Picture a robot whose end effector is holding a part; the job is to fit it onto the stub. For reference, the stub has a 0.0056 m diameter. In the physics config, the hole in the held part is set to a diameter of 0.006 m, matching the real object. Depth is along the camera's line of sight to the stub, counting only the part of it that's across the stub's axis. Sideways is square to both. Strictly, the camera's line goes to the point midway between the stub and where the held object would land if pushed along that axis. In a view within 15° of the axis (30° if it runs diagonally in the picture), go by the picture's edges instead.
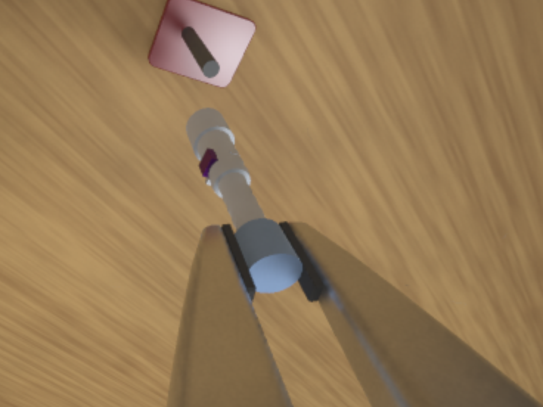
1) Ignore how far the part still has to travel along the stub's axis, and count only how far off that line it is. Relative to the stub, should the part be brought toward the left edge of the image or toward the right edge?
It should be brought toward the right edge.

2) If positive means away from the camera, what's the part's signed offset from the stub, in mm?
+15.6 mm
